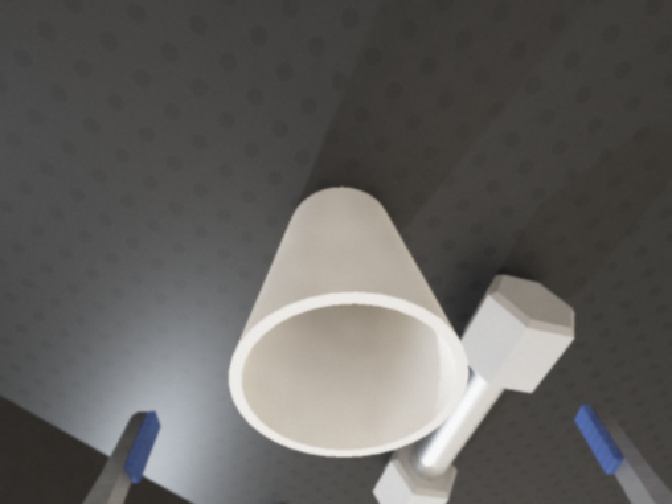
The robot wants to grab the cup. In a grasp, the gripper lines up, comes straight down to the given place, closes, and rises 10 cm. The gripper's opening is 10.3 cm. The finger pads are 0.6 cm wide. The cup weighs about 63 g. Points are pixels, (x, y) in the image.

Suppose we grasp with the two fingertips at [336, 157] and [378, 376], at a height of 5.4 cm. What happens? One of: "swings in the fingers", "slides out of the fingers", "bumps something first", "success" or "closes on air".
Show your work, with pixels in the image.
Way in: clear.
The fingers overlap it by 4.2 cm from their tips.
Width at the pads: 6.7 cm
Once gripped, the pads press on it about 10° from head-on.
Weight: about 63 g
Center of mass: [343, 290], 0.8 cm horizontally from the middle of where it's gripped
The pads can hold that.
Answer: success
